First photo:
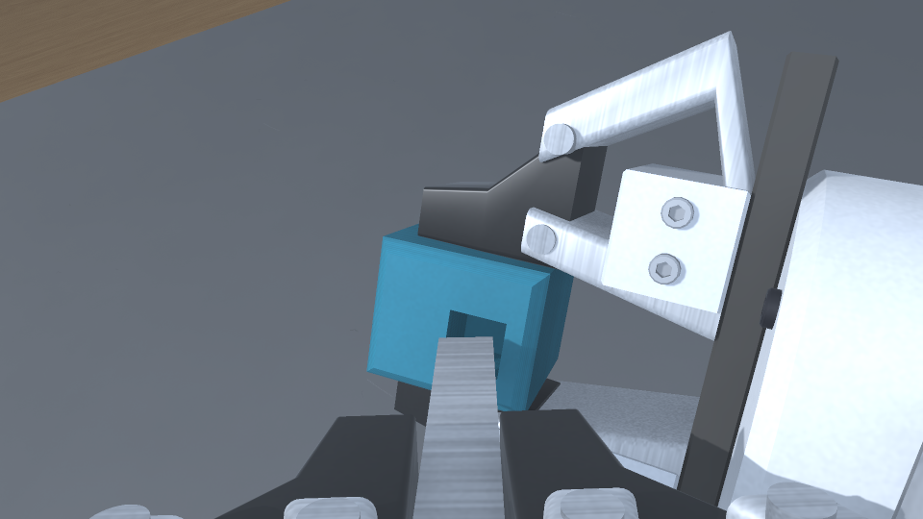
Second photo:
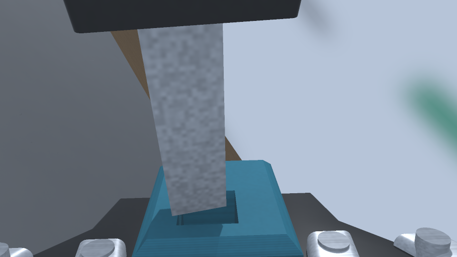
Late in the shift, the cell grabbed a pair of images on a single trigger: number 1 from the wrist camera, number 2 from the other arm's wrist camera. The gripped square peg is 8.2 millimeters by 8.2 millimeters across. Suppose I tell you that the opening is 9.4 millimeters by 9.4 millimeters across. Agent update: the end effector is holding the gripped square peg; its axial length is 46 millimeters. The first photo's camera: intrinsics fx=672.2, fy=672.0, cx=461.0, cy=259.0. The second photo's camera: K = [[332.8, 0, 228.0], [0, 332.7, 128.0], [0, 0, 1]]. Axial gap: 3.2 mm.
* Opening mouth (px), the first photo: (473, 344)
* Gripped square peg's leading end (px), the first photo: (466, 362)
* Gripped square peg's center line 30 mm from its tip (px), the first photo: (462, 471)
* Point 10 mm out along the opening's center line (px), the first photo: (452, 365)
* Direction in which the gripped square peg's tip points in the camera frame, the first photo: [0.02, -0.26, 0.97]
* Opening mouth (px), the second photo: (207, 206)
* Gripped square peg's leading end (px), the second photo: (195, 190)
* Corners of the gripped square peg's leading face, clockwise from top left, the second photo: (167, 176), (216, 168), (226, 206), (172, 216)
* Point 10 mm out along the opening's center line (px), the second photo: (206, 150)
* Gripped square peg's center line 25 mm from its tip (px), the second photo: (180, 42)
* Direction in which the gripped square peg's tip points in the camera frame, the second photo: [0.01, 0.78, 0.63]
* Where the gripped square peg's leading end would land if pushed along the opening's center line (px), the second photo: (196, 207)
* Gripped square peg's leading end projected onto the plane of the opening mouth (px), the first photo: (472, 355)
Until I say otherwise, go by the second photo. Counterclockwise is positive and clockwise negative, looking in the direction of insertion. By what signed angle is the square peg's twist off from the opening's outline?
+10°
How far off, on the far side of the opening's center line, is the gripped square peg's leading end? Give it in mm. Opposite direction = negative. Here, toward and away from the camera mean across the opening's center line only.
-0.1
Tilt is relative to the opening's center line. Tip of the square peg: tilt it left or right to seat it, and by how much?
Left by 2°
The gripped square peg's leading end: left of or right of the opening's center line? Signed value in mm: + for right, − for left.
-1.9
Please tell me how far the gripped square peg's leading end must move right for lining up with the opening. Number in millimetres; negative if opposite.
1.9
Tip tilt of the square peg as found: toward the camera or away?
As found, the tip is tilted 18° away from the camera.
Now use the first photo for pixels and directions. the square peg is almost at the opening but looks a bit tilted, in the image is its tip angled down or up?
its tip is angled up.
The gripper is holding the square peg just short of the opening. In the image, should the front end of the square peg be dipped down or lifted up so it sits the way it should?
down
